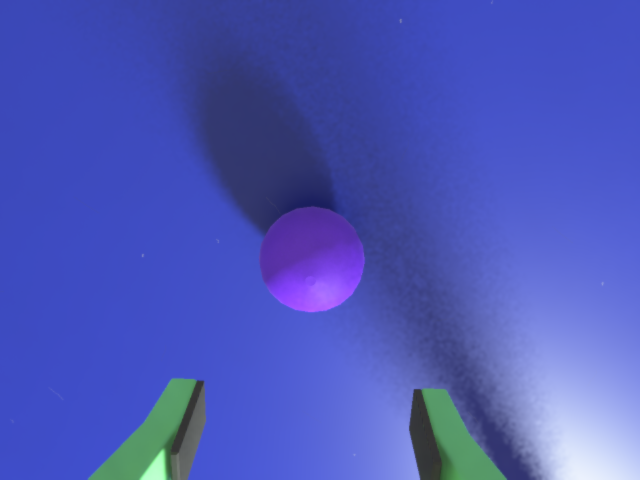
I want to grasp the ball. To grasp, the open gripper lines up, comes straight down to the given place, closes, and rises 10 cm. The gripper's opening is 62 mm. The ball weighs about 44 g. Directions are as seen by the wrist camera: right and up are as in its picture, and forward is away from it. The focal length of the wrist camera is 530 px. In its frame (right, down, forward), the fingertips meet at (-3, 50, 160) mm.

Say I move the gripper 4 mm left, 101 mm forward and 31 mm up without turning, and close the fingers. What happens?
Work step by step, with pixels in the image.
Open fingertips: (242, 274) and (368, 280)
Their height above the table: 32 mm
Way in: clear.
The fingers overlap it by 20 mm from their tips.
Width at the pads: 50 mm
Once gripped, the pads press on it about 10° from head-on.
Weight: about 44 g
Center of mass: (311, 259), 7 mm horizontally from the middle of where it's gripped
The pads can hold that.
Answer: It's held firmly, and lifts cleanly.
